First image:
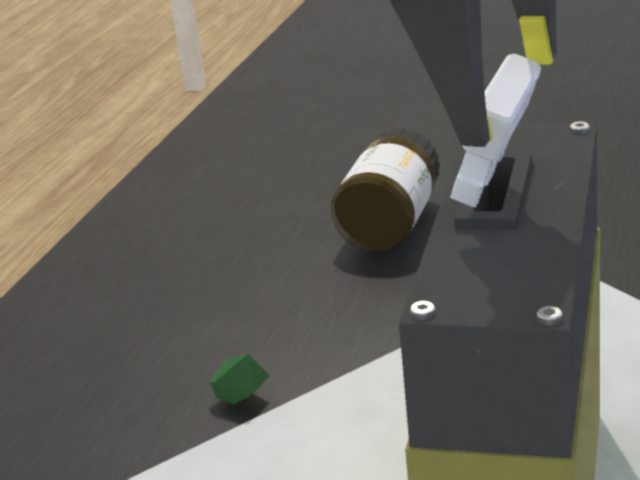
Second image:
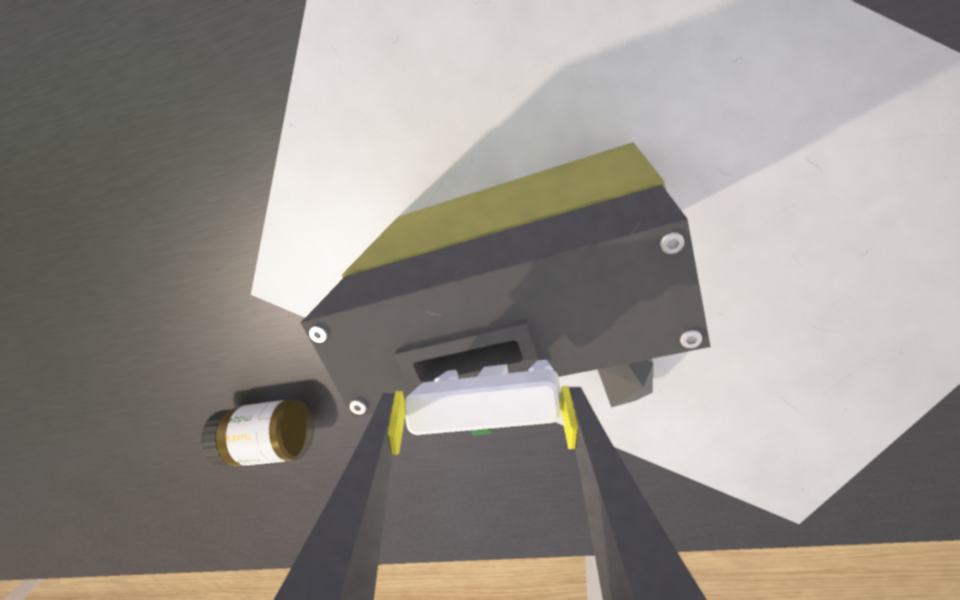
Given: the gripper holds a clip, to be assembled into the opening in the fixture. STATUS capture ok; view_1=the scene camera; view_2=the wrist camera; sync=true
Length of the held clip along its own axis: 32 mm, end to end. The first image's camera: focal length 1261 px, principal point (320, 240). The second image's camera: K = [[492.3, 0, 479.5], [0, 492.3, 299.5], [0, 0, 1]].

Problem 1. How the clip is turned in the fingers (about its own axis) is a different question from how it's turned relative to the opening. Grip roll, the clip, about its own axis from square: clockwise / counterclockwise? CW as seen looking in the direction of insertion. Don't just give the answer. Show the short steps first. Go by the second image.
Across its leading end, its midline runs from (447, 382) to (549, 371)
Square in the fingers, that would run from (447, 376) to (549, 378)
So it's rolled about 7° counterclockwise
=> counterclockwise

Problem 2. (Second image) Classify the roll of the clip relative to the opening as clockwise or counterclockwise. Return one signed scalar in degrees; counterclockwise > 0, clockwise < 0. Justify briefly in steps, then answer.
Across its leading end, its midline runs from (447, 382) to (549, 371)
Matched to the opening, that would run from (449, 388) to (547, 365)
So it's rolled about 7° clockwise
=> -7

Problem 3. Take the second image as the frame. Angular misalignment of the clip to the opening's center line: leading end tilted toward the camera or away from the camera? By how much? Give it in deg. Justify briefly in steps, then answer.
If it were straight, the clip would be seen about 36° from end-on
It's seen about 17° from end-on
Its tail end leans 36 - 17 = 19° toward the camera, so its leading end points away from the camera
=> away, 19°

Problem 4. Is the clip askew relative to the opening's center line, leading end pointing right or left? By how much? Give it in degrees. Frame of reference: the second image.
right, 7°

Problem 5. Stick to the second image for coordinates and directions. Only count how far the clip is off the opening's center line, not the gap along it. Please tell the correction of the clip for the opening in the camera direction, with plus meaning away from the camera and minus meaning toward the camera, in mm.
+2.3 mm

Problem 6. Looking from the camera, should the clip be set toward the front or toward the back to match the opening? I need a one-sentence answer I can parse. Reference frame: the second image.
It should be set toward the back.
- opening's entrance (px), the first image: (494, 183)
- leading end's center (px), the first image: (477, 176)
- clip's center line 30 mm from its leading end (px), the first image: (508, 91)
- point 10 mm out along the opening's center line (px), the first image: (493, 153)
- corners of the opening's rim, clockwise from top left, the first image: (488, 157), (515, 157), (501, 211), (472, 211)
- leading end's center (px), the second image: (497, 377)
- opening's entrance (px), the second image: (466, 362)
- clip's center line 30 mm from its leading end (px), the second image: (480, 406)
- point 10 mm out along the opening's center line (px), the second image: (461, 379)
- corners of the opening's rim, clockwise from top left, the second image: (411, 362), (516, 339), (524, 361), (421, 383)
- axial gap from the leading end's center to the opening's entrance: 7.4 mm
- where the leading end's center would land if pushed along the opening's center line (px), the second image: (499, 364)
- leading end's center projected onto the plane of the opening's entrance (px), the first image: (478, 198)

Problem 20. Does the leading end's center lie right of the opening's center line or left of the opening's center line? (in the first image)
left

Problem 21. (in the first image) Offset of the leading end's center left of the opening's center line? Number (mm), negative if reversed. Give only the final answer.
5.2

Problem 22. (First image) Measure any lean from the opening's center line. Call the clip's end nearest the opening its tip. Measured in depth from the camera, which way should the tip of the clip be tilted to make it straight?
Toward the camera

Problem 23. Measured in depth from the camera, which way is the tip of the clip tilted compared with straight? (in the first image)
Away from the camera
